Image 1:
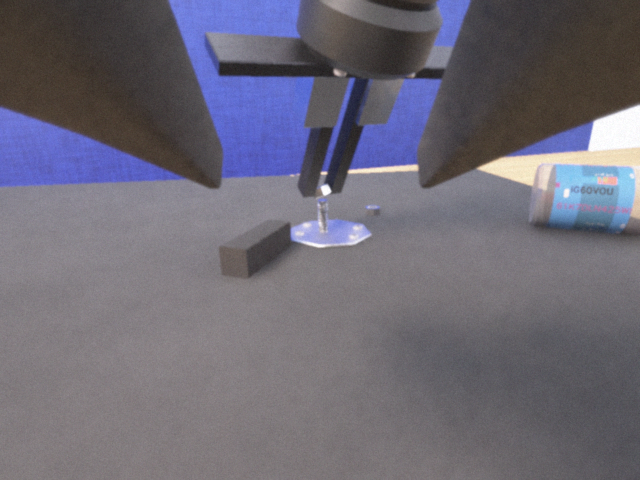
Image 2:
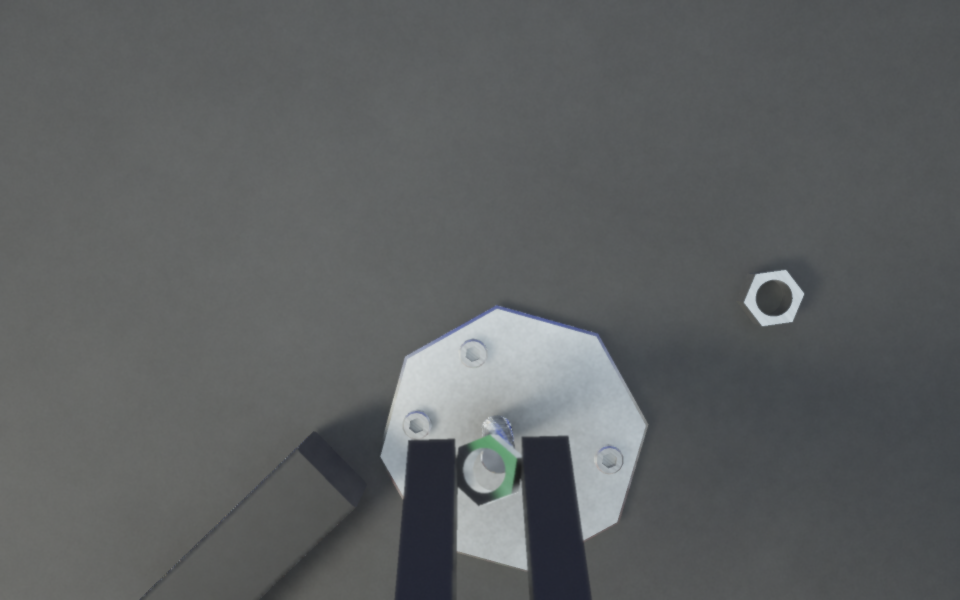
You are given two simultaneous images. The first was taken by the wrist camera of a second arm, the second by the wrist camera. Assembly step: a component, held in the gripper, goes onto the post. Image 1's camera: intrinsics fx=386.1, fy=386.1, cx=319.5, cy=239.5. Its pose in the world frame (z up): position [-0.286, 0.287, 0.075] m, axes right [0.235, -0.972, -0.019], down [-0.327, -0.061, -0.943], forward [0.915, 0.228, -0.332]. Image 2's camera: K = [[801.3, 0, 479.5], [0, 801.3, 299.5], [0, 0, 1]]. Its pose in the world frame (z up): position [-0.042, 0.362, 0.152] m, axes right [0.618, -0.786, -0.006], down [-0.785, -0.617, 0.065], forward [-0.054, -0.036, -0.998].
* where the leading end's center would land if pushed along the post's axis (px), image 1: (322, 200)
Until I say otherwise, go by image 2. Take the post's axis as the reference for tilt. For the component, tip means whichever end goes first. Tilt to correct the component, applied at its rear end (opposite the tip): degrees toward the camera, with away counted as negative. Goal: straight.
-15°
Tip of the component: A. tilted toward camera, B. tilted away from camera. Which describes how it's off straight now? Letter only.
B
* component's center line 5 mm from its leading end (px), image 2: (484, 470)
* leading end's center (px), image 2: (493, 469)
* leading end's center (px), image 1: (322, 195)
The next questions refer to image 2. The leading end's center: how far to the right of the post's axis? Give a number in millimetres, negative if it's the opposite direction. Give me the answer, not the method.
-1.0
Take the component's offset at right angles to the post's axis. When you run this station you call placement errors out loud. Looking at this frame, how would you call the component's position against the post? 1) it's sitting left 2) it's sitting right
1
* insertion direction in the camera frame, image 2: [0.01, -0.06, 1.00]
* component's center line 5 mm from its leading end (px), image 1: (319, 187)
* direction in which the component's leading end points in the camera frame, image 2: [0.29, 0.17, 0.94]
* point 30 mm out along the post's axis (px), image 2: (502, 517)
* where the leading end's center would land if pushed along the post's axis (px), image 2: (493, 464)
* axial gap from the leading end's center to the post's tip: 3.1 mm
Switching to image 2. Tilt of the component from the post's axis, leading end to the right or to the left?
right
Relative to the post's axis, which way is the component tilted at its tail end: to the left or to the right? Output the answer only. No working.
left
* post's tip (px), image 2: (498, 456)
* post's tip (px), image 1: (322, 199)
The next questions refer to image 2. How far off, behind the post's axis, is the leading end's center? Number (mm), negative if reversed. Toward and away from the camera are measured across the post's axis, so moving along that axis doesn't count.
1.2
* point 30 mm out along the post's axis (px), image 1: (321, 148)
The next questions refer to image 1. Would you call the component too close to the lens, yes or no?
Yes
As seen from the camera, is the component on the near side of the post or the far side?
near
